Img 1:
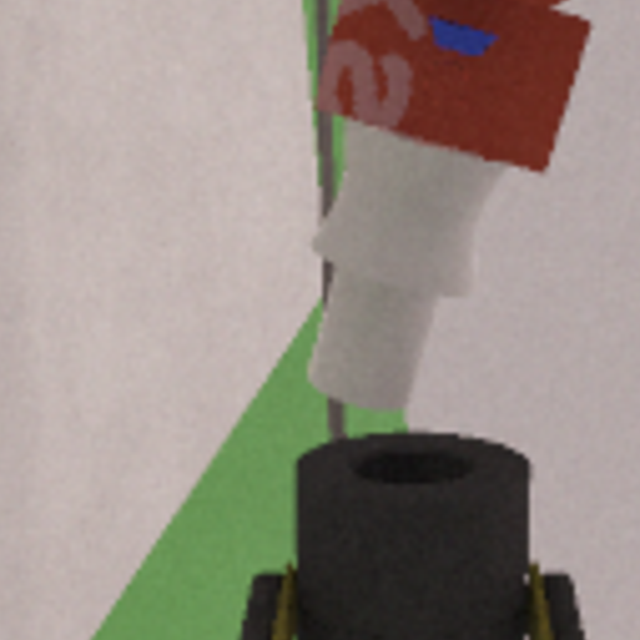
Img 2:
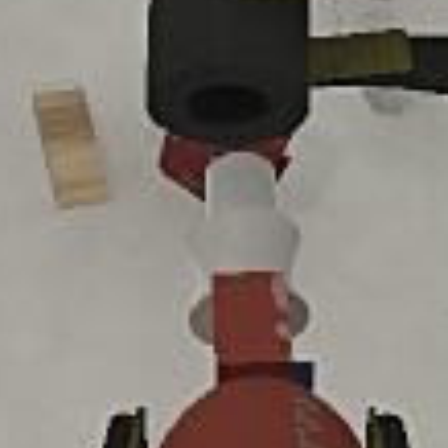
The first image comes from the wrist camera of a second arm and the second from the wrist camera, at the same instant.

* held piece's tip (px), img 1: (358, 390)
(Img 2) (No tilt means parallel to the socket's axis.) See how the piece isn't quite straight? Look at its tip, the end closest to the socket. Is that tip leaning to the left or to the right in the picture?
Left
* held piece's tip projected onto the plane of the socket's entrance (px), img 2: (240, 125)
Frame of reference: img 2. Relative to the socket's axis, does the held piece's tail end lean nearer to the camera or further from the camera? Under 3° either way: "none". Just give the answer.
nearer
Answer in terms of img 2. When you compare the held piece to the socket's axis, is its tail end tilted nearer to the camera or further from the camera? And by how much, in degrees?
nearer, 16°
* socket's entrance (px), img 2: (228, 107)
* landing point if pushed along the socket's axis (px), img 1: (359, 469)
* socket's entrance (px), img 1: (412, 464)
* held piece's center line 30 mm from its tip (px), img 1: (441, 95)
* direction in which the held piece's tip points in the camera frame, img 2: [-0.06, -0.84, 0.54]
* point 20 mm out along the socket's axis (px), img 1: (412, 272)
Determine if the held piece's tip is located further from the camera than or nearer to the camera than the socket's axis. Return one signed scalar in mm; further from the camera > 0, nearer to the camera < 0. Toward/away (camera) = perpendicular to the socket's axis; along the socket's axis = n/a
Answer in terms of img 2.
5.4
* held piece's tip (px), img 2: (239, 174)
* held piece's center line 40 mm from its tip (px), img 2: (255, 405)
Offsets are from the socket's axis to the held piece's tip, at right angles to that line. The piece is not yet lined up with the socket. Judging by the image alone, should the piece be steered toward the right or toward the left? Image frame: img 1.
Toward the right
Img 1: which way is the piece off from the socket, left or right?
left
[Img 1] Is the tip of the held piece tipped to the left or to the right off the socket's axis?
left
